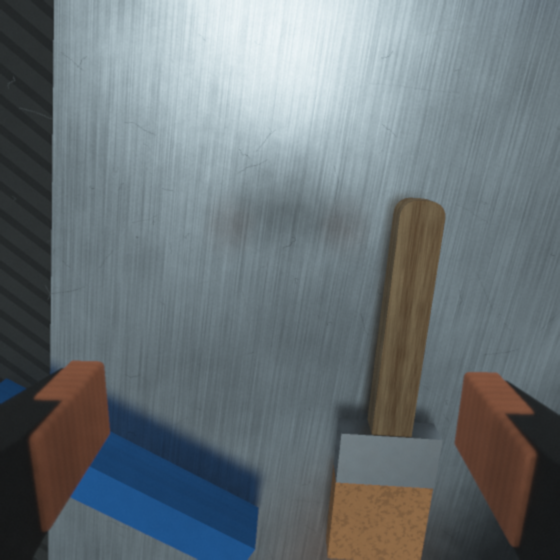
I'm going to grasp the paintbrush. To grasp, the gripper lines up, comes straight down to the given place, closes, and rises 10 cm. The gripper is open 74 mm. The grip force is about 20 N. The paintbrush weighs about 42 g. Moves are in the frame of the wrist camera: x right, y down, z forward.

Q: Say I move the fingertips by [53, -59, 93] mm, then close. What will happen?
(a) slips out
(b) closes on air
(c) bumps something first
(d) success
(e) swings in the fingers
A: d
